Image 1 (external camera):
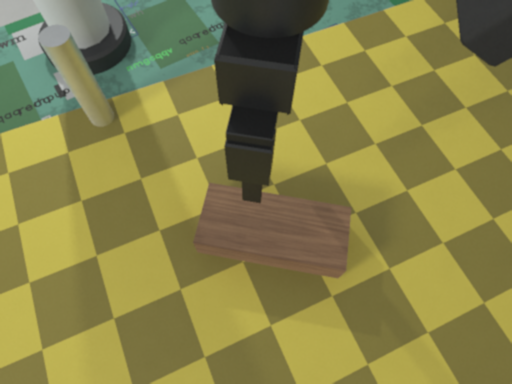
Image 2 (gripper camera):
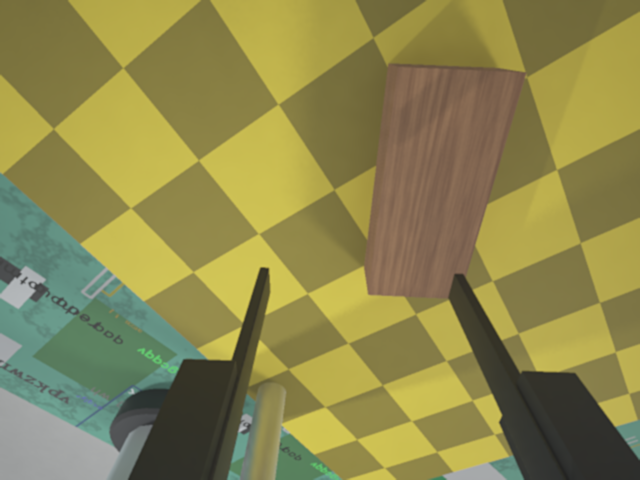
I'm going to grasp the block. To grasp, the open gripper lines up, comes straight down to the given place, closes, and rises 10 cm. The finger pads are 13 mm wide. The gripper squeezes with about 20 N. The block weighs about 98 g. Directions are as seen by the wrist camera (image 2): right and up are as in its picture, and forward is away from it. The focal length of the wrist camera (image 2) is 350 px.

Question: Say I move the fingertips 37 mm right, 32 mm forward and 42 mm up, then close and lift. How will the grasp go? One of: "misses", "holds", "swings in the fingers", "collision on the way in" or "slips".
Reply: holds
